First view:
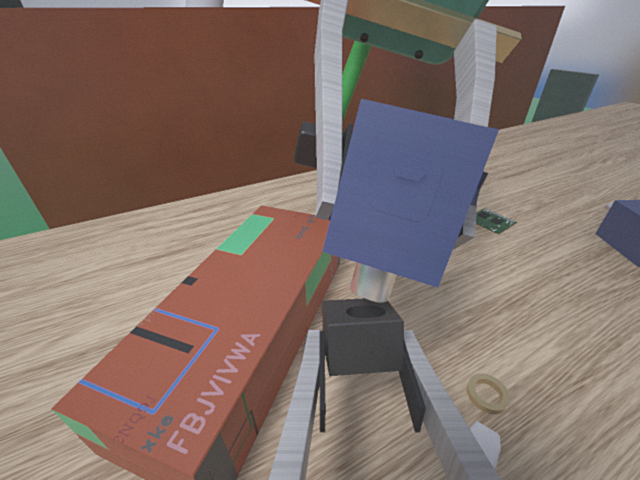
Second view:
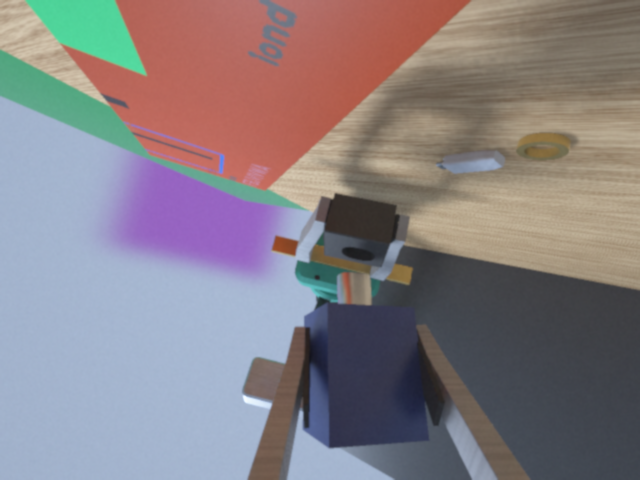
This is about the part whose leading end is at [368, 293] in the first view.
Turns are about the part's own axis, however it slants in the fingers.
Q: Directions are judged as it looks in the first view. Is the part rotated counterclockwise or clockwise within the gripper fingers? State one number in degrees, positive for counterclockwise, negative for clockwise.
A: -17.3

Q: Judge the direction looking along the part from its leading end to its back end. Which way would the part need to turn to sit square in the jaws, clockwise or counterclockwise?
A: clockwise

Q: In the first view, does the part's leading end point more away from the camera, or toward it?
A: away
